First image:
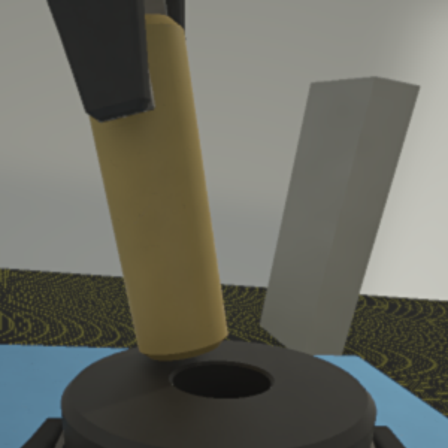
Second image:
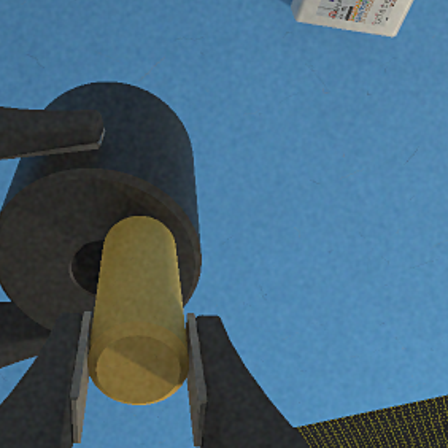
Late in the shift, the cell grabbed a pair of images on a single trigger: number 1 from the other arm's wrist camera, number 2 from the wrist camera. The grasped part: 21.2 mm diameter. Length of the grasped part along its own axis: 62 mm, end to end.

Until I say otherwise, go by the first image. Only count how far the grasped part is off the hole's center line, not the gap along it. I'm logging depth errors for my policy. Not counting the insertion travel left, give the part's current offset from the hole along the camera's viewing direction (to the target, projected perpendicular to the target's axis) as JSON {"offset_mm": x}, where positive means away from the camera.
{"offset_mm": 12}
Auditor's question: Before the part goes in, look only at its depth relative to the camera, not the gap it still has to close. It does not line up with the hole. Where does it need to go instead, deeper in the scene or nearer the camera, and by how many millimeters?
Nearer the camera, 12 mm
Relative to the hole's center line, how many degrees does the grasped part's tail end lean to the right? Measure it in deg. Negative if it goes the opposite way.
-10.7
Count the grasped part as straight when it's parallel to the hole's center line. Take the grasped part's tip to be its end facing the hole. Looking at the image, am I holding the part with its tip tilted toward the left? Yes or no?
No
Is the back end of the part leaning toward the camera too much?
No
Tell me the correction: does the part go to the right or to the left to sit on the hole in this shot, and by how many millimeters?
To the right, 9 millimeters
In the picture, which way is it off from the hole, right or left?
left
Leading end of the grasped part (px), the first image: [184, 348]
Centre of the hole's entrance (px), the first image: [221, 378]
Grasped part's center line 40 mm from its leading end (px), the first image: [150, 161]
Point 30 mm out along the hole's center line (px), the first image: [228, 231]
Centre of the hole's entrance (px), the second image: [105, 270]
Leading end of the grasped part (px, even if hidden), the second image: [139, 247]
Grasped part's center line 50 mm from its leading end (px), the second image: [138, 338]
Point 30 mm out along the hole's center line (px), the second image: [97, 336]
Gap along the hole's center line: 2 mm
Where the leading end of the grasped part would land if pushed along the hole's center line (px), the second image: [139, 242]
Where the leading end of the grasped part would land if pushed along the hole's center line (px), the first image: [184, 359]
